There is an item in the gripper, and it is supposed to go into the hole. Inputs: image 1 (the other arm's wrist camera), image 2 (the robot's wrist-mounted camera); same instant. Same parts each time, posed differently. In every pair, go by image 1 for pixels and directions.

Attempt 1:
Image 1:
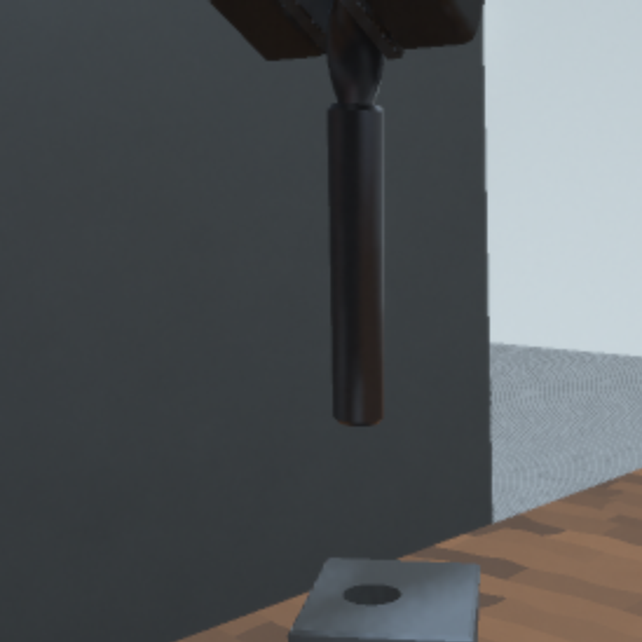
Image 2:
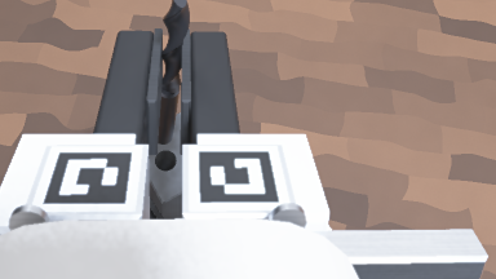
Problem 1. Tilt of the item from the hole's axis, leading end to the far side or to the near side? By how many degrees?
2.7° to the far side
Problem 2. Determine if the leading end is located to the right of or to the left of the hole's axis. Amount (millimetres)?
1.3 mm left
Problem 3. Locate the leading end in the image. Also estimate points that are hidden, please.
(358, 421)
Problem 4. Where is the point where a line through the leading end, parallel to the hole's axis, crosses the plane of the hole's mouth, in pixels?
(361, 594)

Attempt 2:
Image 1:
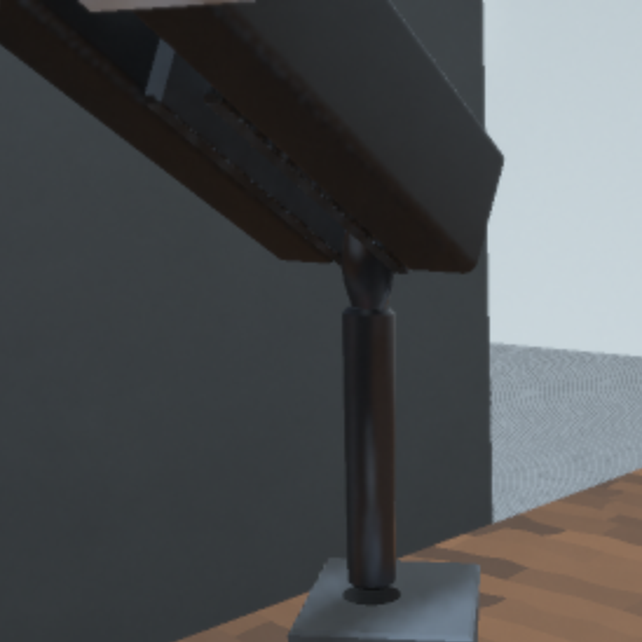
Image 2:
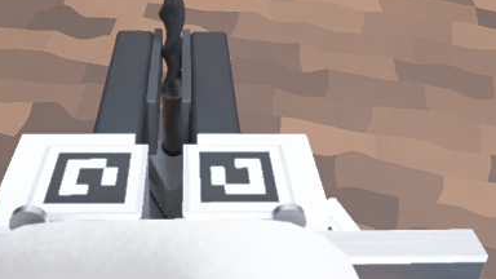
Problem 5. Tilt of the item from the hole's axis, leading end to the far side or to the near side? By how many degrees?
0.0°
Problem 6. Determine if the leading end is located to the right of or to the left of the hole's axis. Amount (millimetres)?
0.0 mm
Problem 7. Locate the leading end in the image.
(371, 583)
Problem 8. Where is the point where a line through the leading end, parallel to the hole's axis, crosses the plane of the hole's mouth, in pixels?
(371, 594)

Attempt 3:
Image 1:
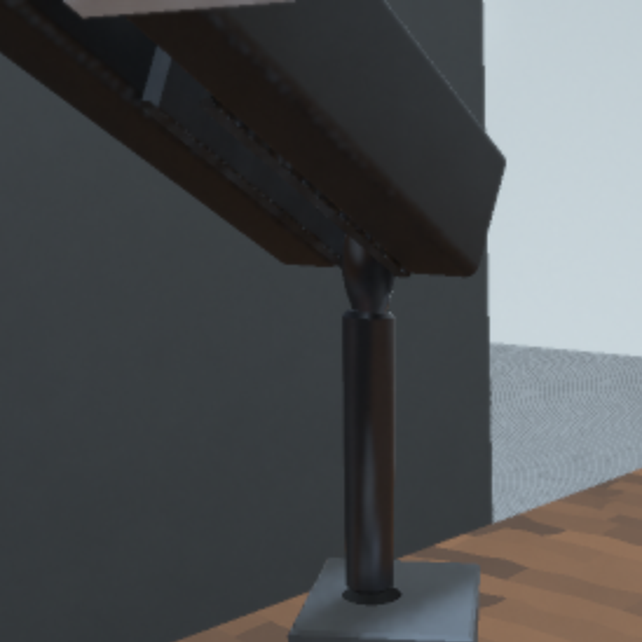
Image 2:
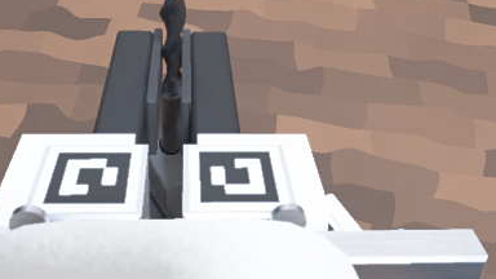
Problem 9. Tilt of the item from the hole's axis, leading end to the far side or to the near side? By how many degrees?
0.1° to the far side
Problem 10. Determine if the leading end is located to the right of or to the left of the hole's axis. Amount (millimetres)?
0.3 mm left
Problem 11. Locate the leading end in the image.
(369, 587)
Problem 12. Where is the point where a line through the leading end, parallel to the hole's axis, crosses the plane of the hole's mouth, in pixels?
(369, 596)

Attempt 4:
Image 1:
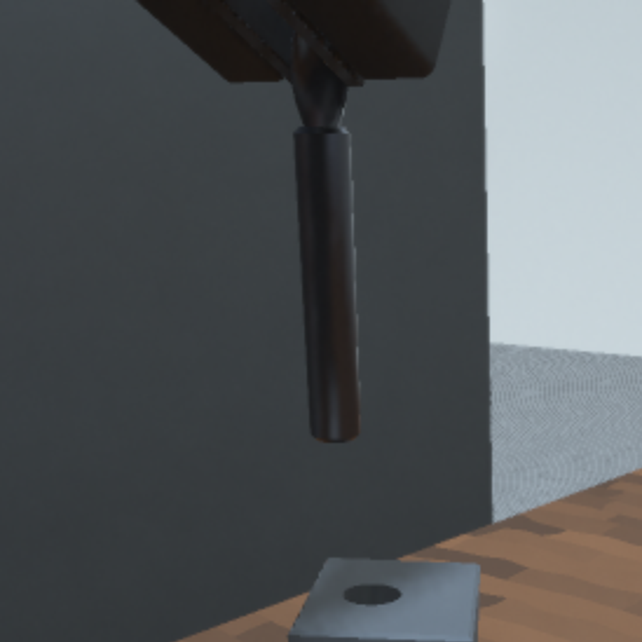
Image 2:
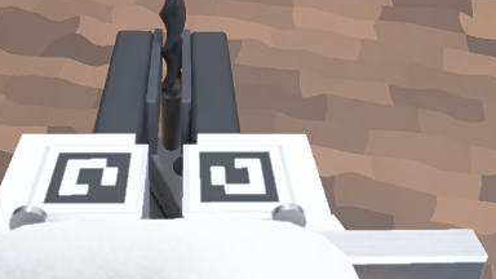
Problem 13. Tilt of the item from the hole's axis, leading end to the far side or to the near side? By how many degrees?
2.6° to the far side
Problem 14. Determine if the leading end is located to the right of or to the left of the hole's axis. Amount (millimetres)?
4.1 mm left
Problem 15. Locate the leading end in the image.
(335, 437)
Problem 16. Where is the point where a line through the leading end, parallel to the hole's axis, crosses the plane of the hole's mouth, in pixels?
(339, 591)

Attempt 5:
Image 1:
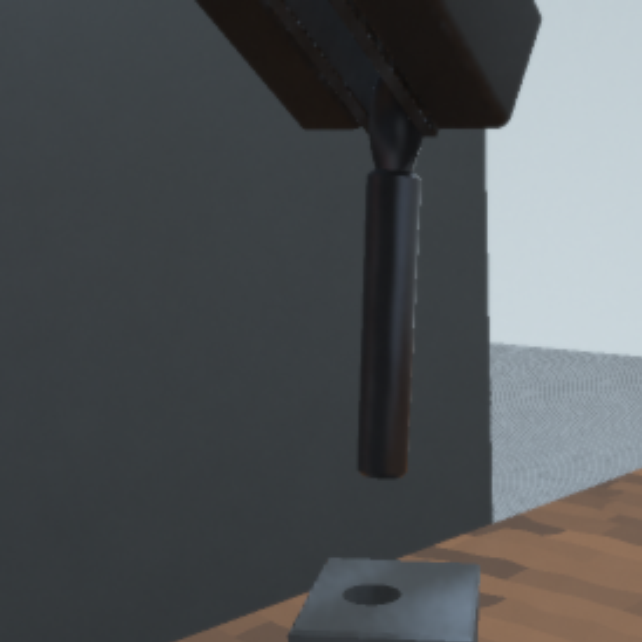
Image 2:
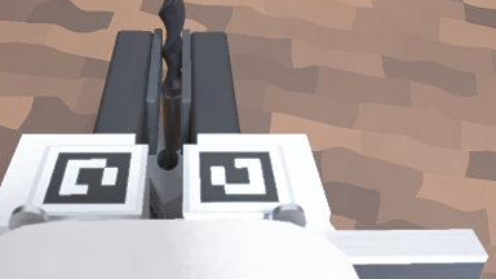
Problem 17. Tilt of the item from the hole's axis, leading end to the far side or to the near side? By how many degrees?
4.5° to the near side
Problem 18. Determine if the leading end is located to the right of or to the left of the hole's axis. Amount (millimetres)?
1.4 mm right
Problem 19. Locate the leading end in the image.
(381, 475)
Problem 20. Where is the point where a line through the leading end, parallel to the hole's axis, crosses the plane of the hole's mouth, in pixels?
(382, 597)
